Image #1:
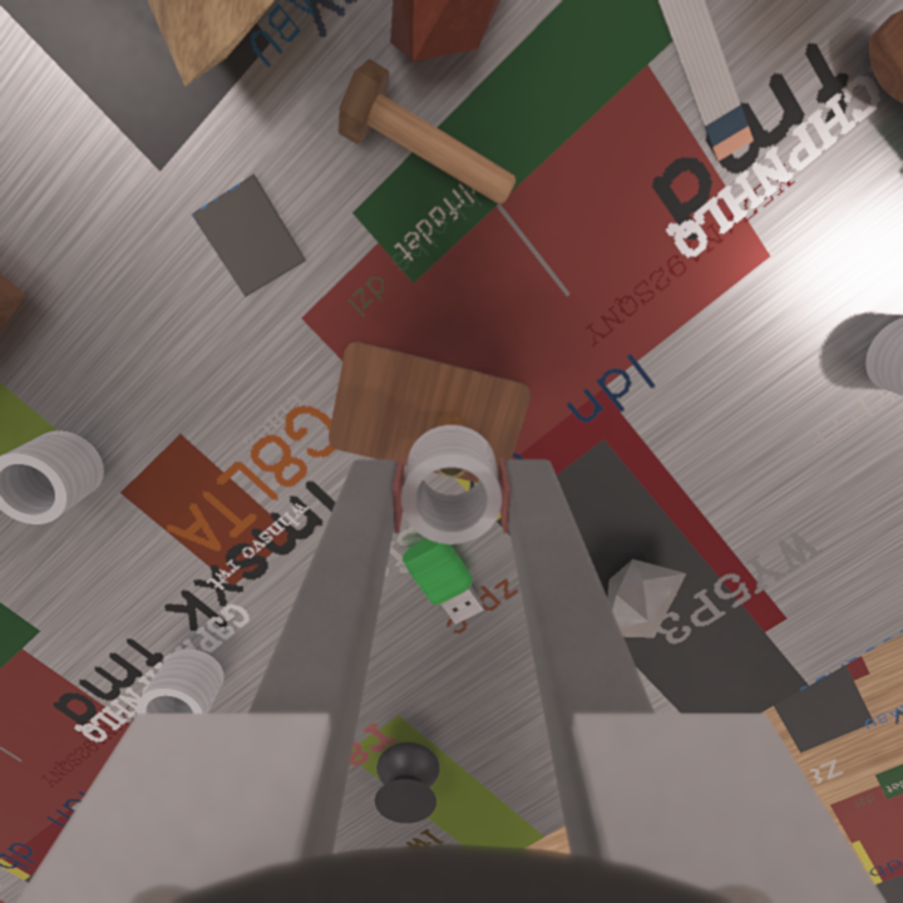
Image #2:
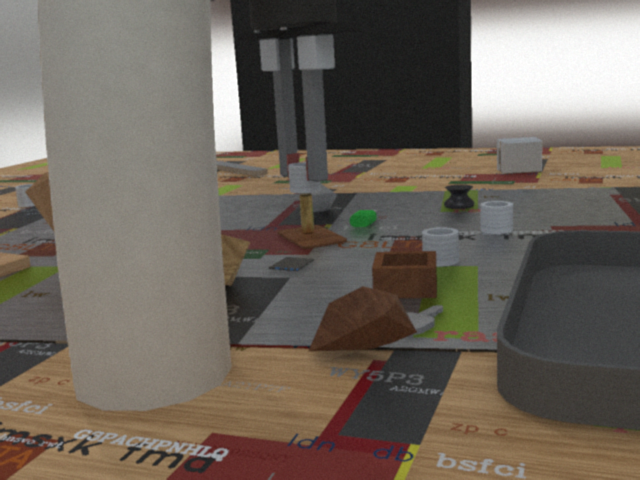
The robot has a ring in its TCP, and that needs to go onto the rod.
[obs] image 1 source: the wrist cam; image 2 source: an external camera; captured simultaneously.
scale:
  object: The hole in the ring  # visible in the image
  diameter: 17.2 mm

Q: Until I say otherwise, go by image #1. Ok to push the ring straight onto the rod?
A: Yes. It's lined up and straight, so push it straight on.
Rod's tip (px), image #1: [451, 462]
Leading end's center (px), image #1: [451, 466]
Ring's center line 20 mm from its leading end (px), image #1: [451, 499]
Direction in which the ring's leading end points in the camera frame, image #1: [0.00, -0.37, 0.93]
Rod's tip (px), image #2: [305, 194]
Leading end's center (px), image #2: [305, 190]
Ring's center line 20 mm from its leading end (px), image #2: [303, 165]
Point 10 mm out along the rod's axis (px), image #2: [304, 181]
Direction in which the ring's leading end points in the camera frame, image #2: [0.06, 0.97, 0.24]
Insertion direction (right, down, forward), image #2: [0.06, 0.97, 0.24]
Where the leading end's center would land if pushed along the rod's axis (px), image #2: [305, 194]
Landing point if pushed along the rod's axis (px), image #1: [451, 462]
